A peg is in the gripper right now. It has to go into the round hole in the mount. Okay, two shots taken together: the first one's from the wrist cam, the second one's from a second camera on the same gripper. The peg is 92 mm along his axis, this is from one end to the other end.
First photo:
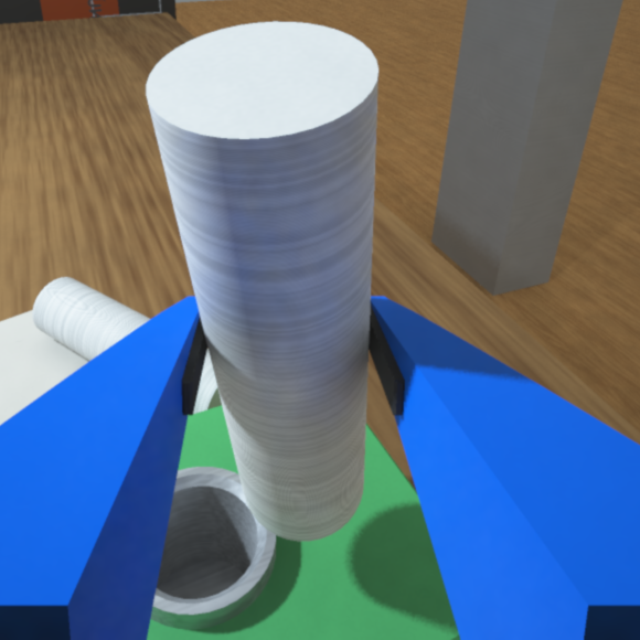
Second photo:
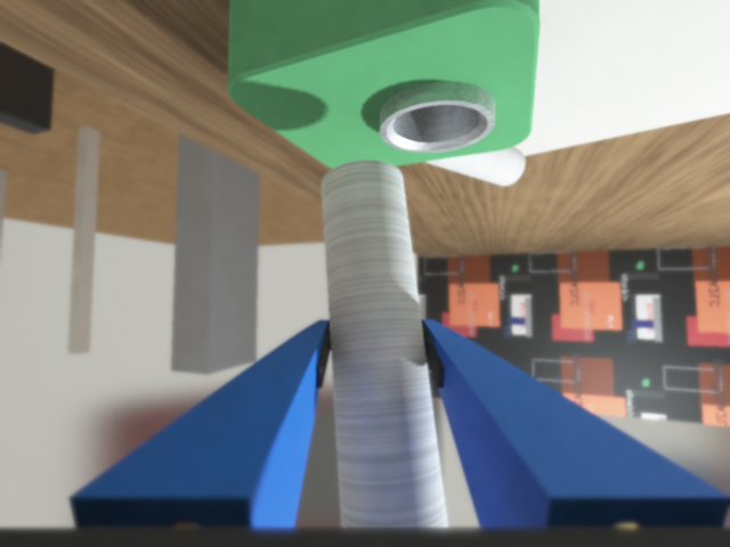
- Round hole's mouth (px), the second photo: (435, 130)
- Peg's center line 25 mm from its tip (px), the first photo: (295, 411)
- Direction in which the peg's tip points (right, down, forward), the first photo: [0.09, 0.75, 0.66]
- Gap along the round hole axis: 16.0 mm
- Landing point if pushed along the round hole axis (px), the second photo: (362, 132)
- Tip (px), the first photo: (302, 477)
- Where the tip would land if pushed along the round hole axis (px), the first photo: (300, 527)
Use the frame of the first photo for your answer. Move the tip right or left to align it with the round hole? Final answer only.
Left
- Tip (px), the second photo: (362, 183)
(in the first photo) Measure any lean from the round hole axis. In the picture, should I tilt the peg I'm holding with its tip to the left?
Yes
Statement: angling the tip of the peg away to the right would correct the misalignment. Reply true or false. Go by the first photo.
false
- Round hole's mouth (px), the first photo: (197, 532)
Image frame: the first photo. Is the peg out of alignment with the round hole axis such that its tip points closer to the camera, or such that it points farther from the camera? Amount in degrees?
12.3° farther
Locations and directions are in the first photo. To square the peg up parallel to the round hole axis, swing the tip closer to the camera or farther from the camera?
Closer
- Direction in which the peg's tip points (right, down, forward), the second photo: [-0.09, -0.96, 0.28]
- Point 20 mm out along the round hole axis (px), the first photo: (191, 469)
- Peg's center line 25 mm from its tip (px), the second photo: (369, 261)
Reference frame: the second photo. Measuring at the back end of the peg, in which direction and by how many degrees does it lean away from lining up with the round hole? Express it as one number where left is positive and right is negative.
-6.1°
